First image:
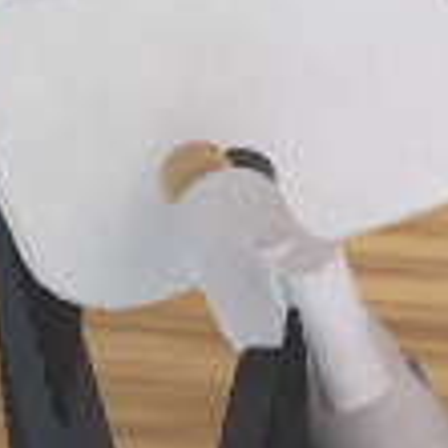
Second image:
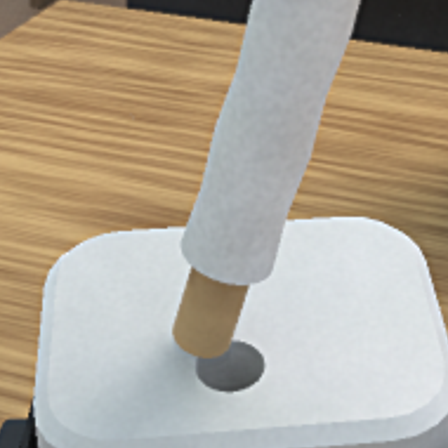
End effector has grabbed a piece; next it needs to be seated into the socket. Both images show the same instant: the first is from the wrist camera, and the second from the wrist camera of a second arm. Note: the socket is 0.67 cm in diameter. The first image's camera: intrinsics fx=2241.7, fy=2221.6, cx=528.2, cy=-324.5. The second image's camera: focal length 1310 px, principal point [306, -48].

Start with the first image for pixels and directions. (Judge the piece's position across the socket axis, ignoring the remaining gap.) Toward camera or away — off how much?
2 mm toward the camera.
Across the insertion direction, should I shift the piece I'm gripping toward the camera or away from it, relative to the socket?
I should shift it away from the camera.
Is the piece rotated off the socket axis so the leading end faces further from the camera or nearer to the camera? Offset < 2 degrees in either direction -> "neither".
Further
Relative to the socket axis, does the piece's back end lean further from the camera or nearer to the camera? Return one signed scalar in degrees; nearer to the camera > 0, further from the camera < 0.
9
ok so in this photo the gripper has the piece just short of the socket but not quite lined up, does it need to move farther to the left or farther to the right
farther to the right
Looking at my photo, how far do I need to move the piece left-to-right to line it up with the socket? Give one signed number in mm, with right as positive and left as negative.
+3 mm
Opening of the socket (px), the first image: [236, 183]
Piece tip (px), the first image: [194, 174]
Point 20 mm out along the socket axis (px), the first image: [244, 331]
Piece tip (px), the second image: [200, 338]
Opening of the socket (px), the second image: [230, 365]
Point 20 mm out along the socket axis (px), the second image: [226, 199]
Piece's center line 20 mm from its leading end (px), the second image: [254, 167]
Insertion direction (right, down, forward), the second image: [-0.01, 0.89, 0.46]
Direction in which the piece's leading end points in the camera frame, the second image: [-0.28, 0.89, 0.35]
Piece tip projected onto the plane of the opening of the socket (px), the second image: [201, 347]
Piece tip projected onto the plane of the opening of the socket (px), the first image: [193, 166]
